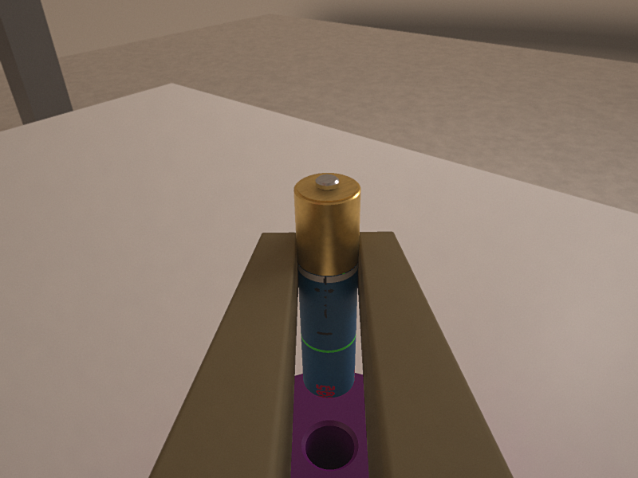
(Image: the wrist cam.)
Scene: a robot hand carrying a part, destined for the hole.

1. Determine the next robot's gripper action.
It's lined up and straight, so guide it straight in.
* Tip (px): (328, 378)
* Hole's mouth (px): (329, 444)
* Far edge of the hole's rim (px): (329, 423)
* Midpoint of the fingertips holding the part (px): (327, 248)
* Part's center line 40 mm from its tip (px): (327, 208)
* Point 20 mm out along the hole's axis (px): (329, 385)
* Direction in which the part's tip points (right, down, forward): [0.02, 0.83, 0.55]
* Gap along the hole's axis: 21.9 mm
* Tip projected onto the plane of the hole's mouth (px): (329, 443)
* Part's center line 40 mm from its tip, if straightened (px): (327, 208)
